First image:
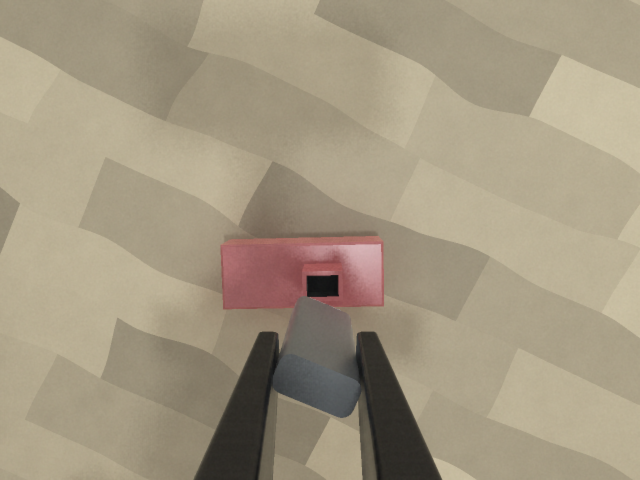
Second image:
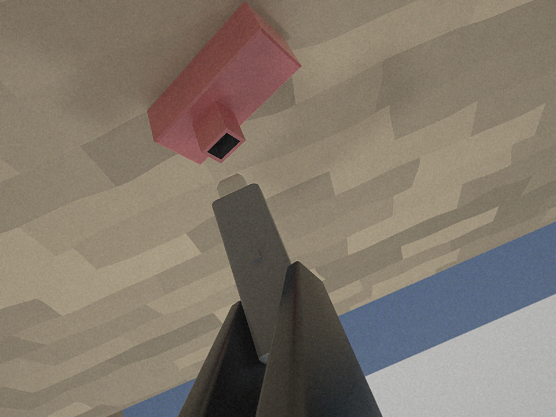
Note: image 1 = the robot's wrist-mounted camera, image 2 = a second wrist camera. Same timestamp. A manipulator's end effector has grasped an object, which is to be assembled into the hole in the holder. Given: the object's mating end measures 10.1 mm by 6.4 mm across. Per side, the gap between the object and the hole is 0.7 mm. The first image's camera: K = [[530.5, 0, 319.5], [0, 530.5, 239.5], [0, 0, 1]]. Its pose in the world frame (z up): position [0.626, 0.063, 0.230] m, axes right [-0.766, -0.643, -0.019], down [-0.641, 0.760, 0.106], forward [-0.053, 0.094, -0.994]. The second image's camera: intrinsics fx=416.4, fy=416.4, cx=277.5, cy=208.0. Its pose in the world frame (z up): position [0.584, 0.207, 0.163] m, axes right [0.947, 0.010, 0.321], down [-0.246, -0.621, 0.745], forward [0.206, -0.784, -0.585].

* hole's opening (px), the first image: (322, 286)
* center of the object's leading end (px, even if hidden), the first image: (321, 310)
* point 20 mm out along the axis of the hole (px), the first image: (321, 298)
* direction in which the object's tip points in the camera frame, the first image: [0.02, -0.11, 0.99]
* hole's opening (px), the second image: (223, 146)
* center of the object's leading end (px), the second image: (230, 180)
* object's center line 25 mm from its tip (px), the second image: (250, 235)
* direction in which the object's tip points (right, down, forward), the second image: [-0.32, -0.74, 0.59]
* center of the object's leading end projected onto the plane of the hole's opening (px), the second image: (216, 142)
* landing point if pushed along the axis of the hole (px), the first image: (322, 296)
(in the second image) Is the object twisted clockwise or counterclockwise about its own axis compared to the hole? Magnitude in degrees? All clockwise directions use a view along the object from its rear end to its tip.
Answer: 24.2° clockwise
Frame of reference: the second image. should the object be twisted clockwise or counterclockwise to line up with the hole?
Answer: counterclockwise
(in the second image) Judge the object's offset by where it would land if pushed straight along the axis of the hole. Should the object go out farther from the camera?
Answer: Yes
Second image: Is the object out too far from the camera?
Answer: No
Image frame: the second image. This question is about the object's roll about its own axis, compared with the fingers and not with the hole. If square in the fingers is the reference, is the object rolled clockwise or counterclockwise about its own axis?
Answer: clockwise
